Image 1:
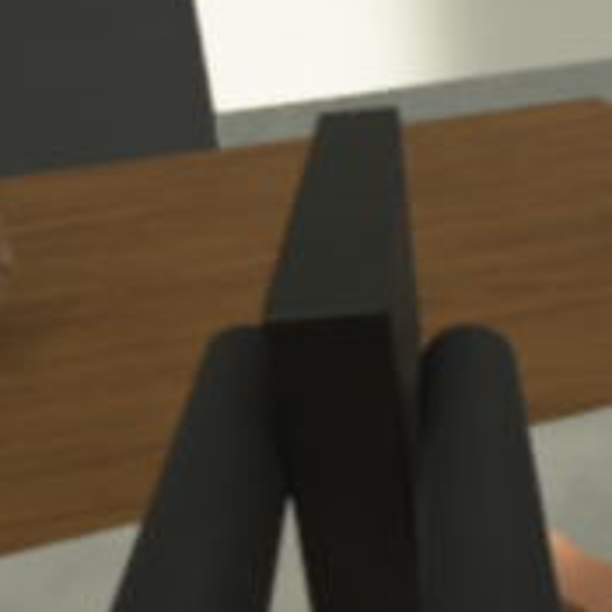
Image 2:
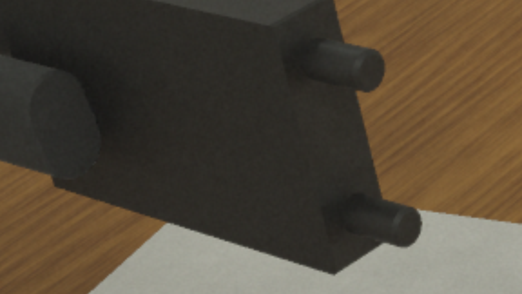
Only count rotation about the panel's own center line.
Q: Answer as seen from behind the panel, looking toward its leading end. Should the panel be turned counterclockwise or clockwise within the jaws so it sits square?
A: Clockwise
